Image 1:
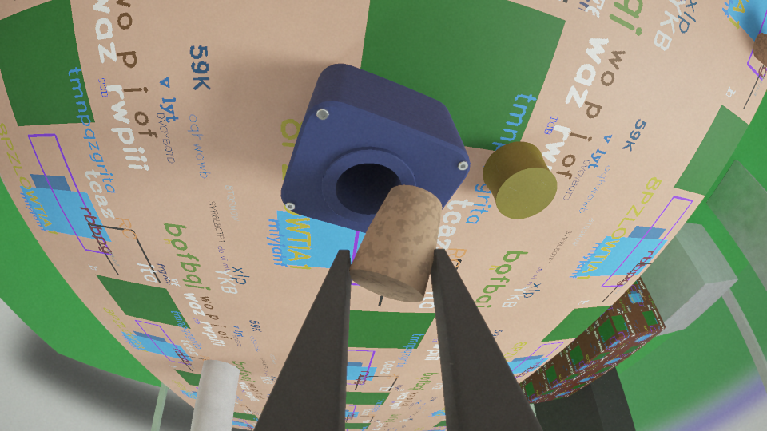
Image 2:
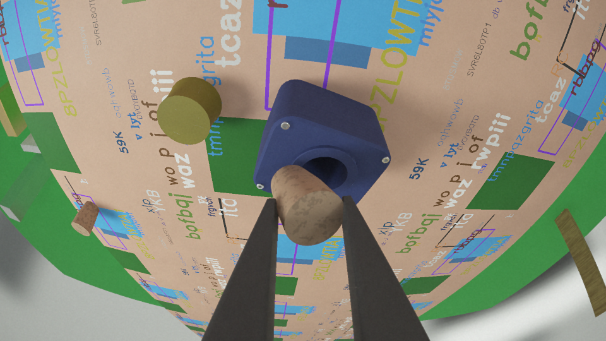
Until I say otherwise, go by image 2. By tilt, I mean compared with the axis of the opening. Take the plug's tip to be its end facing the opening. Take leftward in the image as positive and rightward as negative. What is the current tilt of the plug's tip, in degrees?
21°

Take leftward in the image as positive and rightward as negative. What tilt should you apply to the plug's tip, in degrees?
-21°

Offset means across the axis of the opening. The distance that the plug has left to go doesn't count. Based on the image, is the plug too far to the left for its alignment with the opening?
Yes

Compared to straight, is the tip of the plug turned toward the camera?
No
